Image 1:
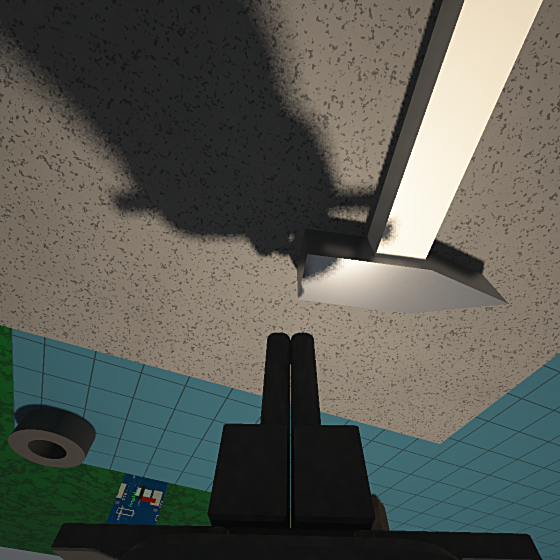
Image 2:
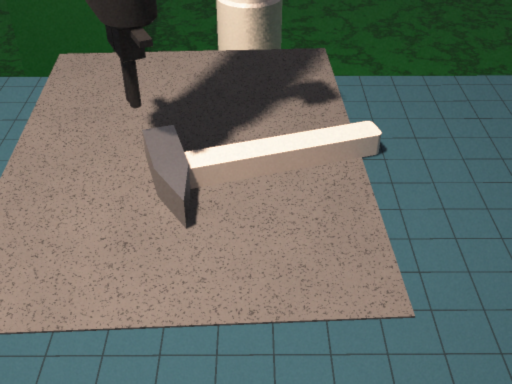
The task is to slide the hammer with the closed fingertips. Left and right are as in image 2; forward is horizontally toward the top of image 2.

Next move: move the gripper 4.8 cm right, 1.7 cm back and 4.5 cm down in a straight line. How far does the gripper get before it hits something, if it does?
About 4.0 cm
